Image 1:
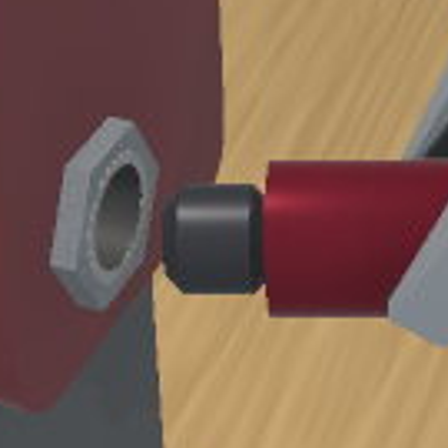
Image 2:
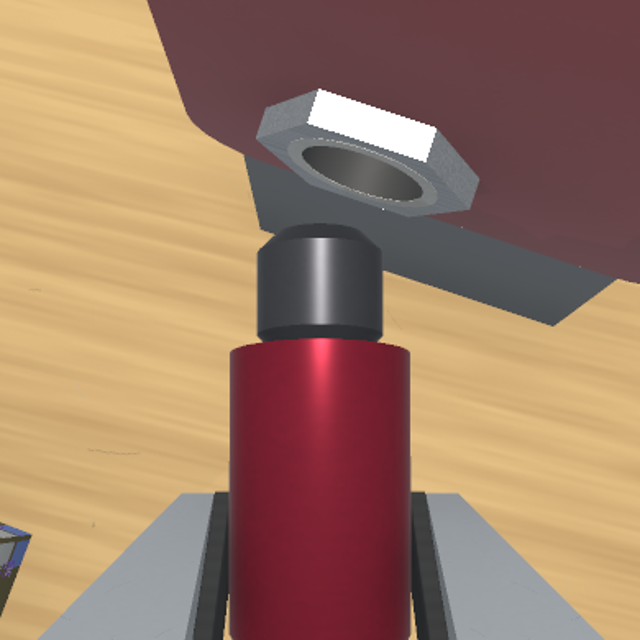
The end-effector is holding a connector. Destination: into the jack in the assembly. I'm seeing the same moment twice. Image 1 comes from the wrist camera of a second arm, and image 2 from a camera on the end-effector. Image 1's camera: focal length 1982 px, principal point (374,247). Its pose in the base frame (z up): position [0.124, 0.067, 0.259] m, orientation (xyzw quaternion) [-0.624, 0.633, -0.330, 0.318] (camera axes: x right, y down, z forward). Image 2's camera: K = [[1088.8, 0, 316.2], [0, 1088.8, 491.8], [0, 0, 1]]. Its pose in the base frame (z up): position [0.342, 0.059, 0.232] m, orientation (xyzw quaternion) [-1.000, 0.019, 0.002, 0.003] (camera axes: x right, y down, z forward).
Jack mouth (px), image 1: (118,217)
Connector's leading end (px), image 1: (167,239)
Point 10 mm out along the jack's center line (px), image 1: (185,232)
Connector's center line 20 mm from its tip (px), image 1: (314,238)
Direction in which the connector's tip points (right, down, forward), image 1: [-1.00, 0.00, 0.03]
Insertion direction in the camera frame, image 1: [-0.94, -0.20, 0.27]
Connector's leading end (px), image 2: (319,235)
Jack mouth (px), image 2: (362,174)
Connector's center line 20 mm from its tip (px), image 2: (320,405)
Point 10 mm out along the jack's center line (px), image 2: (335,255)
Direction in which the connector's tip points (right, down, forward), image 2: [0.00, -1.00, 0.03]
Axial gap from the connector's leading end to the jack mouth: 8.4 mm
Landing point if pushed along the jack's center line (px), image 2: (342,167)
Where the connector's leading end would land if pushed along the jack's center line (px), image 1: (110,227)
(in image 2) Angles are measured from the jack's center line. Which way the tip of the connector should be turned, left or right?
It should be turned to the right.
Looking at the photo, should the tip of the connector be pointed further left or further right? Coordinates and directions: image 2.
It should be pointed further right.
